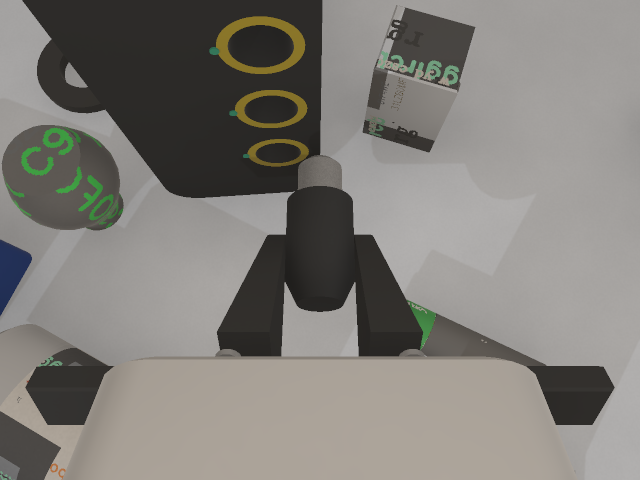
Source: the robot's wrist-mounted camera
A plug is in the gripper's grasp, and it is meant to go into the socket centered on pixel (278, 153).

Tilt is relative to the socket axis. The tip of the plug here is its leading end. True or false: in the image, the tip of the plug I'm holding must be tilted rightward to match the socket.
False
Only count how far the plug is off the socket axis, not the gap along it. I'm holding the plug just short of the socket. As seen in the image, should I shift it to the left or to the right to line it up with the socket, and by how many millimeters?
To the left, 12.4 mm
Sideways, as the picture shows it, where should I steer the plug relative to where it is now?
Further left
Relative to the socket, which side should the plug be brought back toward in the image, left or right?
Left
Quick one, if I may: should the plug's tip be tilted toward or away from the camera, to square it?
Toward
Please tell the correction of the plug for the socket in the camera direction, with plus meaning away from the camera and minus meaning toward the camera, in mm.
-4.6 mm
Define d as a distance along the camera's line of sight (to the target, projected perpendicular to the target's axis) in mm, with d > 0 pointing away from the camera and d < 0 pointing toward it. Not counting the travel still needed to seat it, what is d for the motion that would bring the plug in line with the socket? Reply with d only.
-4.6
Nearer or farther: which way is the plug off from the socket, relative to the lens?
Farther
